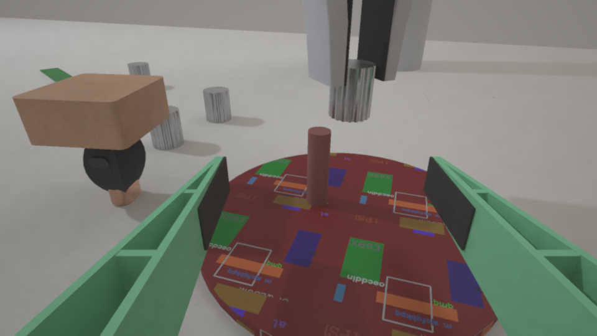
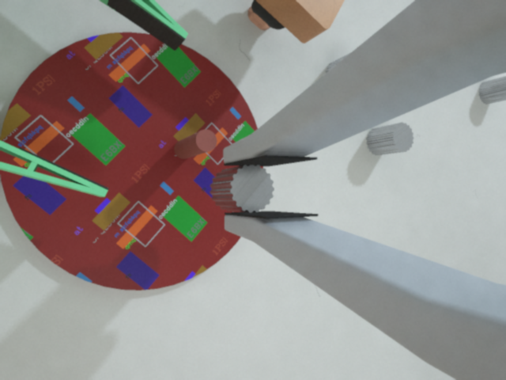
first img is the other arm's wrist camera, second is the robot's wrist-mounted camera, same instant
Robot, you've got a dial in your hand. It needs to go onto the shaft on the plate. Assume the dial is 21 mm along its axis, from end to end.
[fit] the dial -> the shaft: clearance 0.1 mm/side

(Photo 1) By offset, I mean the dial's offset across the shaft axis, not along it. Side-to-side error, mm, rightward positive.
11 mm
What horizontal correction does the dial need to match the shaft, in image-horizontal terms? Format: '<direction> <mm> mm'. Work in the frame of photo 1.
left 11 mm
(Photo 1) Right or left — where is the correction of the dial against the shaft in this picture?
Left
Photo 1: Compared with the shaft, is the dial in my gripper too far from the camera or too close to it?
It's too far from the camera.
